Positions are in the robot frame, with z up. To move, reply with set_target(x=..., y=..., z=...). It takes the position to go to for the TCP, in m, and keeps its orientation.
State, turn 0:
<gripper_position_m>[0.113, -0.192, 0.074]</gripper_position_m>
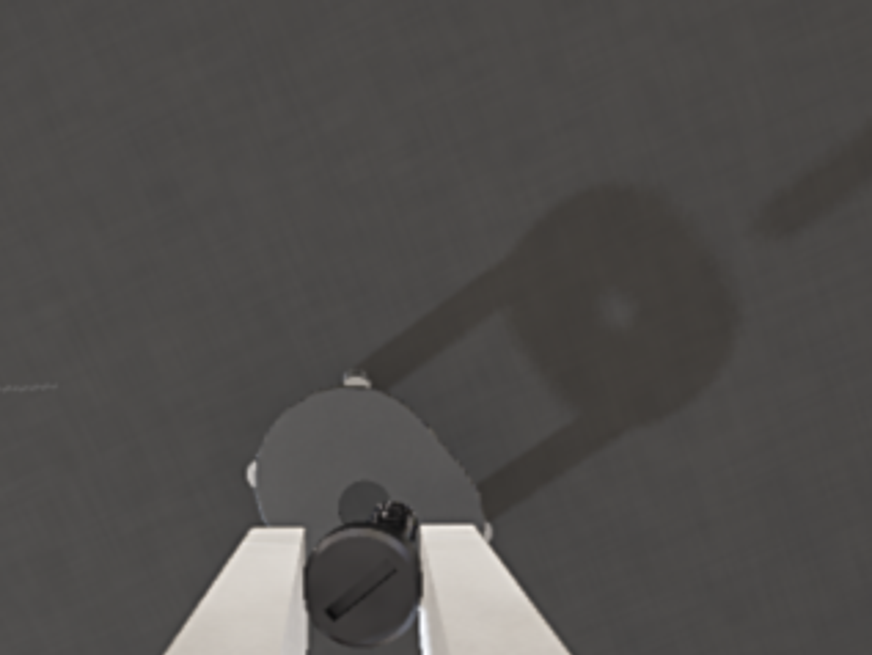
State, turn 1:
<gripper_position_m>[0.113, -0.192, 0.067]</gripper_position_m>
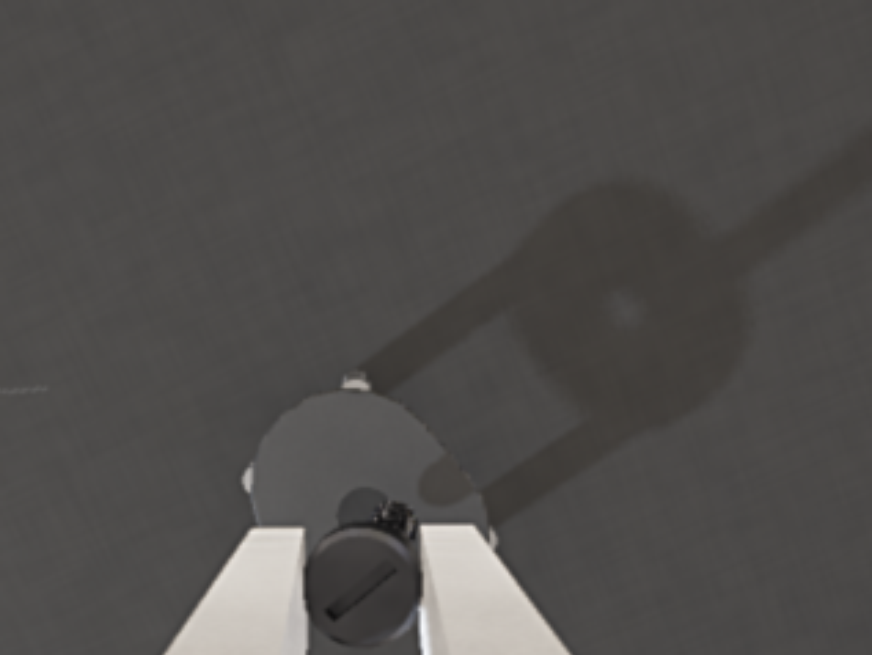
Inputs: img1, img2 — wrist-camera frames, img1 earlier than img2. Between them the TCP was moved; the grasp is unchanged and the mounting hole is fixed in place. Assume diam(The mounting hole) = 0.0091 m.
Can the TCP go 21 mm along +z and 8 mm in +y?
set_target(x=0.113, y=-0.184, z=0.088)
